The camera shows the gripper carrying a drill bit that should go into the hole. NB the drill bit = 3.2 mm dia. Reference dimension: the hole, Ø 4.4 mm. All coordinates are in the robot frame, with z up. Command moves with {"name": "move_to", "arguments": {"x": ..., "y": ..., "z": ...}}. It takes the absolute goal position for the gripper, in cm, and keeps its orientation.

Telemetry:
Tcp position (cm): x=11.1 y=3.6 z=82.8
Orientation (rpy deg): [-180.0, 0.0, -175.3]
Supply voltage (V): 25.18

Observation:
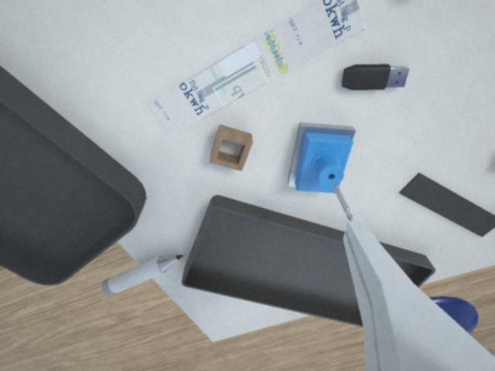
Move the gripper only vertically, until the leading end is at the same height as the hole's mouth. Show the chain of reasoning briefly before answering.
Now at x=11.1 y=3.6 z=82.8
Move by x=0.0 y=0.0 z=-0.7
x: 11.1 + 0.0 = 11.1
y: 3.6 + 0.0 = 3.6
z: 82.8 - 0.7 = 82.1
Answer: {"name": "move_to", "arguments": {"x": 11.1, "y": 3.6, "z": 82.1}}
